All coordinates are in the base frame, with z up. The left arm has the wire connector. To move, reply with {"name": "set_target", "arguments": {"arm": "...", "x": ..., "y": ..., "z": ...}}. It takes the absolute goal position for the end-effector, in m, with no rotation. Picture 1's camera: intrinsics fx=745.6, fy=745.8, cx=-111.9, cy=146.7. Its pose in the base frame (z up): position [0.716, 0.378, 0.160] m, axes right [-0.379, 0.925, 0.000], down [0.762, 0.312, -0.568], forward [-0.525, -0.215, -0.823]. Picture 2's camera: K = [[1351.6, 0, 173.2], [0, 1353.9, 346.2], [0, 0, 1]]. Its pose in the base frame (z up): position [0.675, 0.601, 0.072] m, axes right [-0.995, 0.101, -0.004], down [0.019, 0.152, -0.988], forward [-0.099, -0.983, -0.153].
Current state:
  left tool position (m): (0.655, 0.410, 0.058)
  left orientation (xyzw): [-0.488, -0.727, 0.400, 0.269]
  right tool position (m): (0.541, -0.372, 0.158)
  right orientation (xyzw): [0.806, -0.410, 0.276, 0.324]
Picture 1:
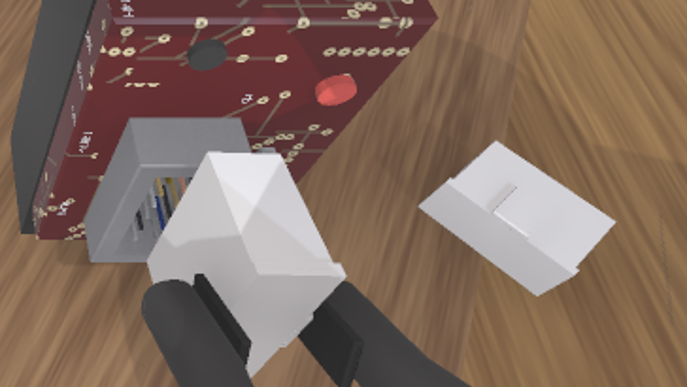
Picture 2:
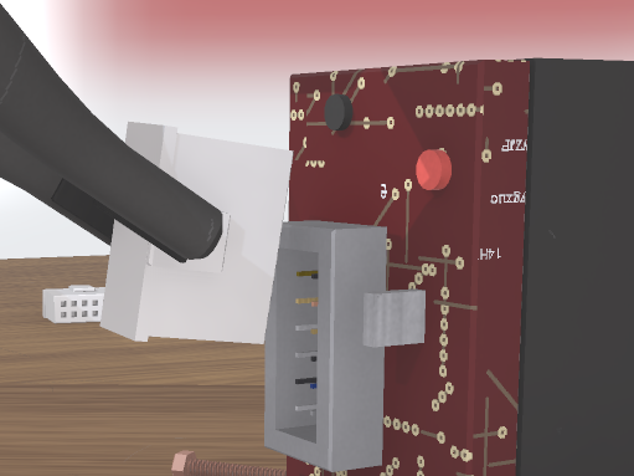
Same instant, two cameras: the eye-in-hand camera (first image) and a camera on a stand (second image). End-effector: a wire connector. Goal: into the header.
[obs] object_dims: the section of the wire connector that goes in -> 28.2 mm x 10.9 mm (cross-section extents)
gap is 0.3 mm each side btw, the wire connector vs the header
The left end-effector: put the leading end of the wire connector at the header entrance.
{"name": "set_target", "arguments": {"arm": "left", "x": 0.649, "y": 0.407, "z": 0.042}}
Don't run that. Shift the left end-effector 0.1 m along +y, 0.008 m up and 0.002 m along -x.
{"name": "set_target", "arguments": {"arm": "left", "x": 0.653, "y": 0.510, "z": 0.066}}
